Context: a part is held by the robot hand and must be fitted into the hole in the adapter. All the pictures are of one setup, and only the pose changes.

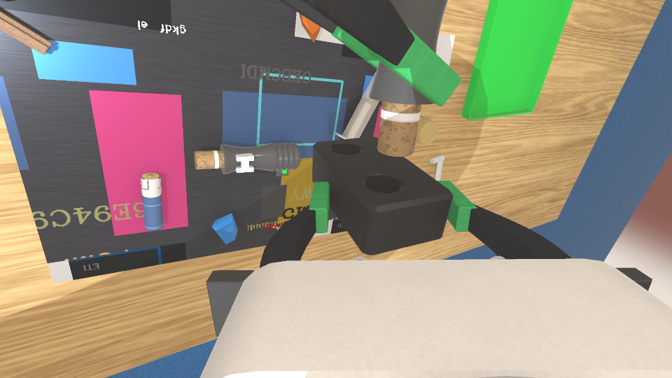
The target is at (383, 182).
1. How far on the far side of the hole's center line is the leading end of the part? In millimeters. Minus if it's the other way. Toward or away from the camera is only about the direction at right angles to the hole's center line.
3
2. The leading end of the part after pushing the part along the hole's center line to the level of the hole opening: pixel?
(390, 180)
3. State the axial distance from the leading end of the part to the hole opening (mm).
14

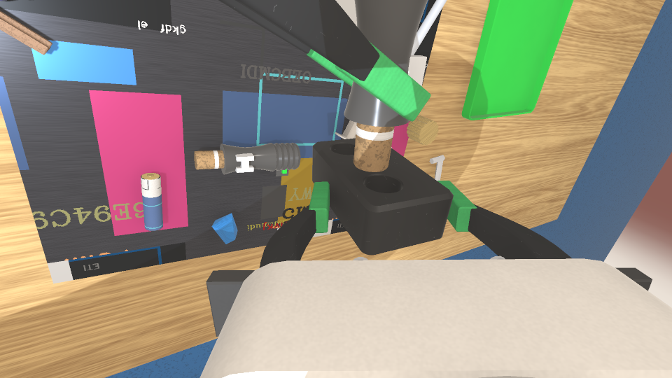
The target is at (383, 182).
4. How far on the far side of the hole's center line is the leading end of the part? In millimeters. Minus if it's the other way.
3
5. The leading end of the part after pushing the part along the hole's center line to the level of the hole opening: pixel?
(369, 177)
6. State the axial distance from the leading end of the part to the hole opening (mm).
7

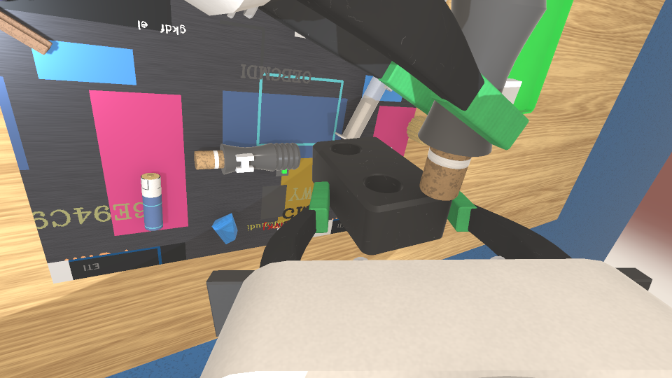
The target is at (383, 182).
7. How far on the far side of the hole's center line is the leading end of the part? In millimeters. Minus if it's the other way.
-4
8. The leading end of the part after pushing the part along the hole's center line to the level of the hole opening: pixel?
(436, 197)
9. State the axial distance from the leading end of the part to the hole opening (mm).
3

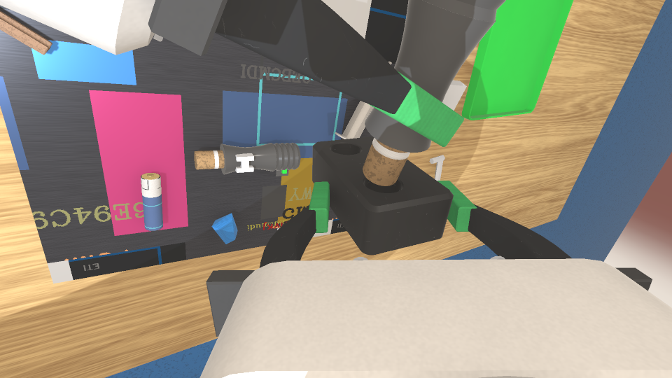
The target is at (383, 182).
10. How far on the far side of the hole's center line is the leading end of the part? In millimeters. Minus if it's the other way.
-1
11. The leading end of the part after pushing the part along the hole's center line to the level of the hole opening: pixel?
(378, 183)
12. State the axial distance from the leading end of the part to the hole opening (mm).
5

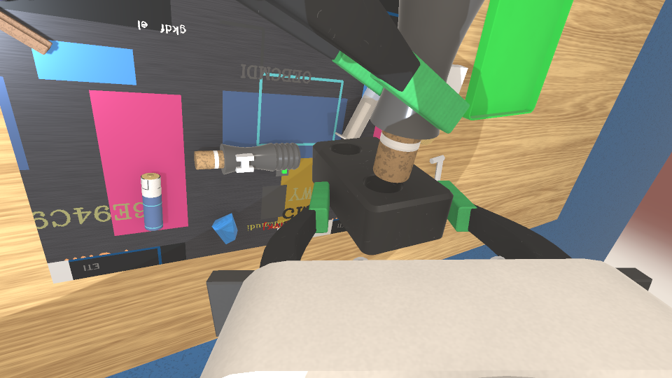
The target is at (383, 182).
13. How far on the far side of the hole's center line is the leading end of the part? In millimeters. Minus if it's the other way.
-4
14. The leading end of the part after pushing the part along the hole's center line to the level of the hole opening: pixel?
(388, 187)
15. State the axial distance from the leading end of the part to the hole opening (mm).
7

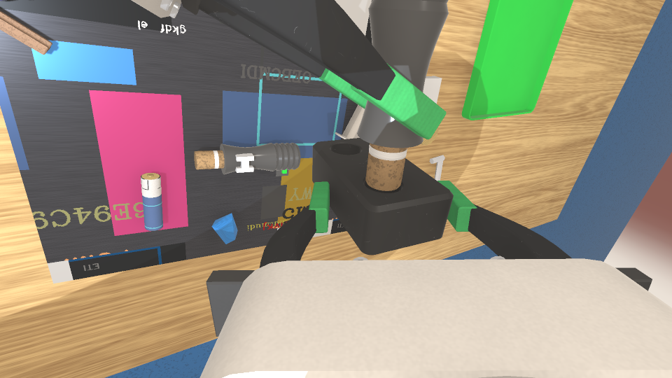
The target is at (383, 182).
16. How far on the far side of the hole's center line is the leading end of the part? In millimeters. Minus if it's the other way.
0
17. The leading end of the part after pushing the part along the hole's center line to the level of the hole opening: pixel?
(383, 182)
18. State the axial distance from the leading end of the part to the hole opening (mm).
0

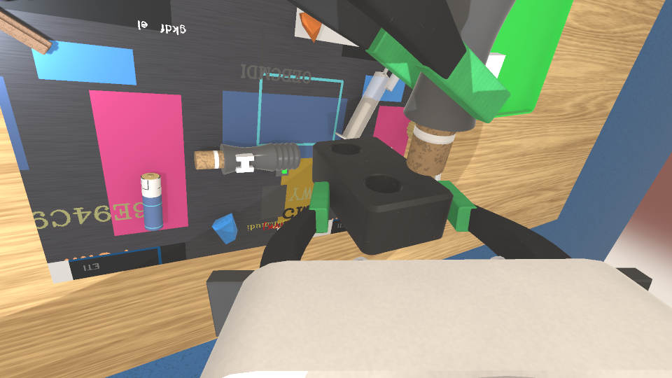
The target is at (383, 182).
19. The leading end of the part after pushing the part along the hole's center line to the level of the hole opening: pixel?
(419, 188)
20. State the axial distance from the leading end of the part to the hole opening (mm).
11
